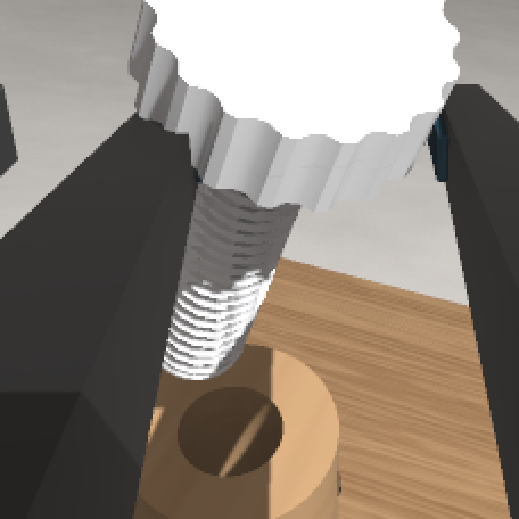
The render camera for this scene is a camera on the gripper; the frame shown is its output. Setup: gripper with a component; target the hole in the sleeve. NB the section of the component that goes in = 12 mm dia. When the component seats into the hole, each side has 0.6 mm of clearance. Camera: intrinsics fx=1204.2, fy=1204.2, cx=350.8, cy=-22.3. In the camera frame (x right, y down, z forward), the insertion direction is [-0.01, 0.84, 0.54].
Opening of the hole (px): (230, 429)
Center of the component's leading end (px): (193, 336)
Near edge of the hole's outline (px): (234, 476)
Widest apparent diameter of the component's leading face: 98 px
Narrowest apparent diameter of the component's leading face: 86 px
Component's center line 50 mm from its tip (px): (296, 46)
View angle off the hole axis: 37°
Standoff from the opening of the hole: 17 mm
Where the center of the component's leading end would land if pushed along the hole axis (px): (201, 426)
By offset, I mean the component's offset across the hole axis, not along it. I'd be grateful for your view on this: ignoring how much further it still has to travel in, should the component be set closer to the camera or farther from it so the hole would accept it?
closer
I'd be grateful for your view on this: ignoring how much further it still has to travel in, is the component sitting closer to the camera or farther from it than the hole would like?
farther
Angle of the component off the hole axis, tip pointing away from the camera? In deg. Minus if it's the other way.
11
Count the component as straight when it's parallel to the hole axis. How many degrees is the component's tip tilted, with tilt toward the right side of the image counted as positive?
-13°
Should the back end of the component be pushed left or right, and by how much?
Left, 13°
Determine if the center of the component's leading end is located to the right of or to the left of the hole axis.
Left
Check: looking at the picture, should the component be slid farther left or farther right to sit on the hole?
Farther right
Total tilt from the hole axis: 17°
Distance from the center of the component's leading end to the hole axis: 4 mm
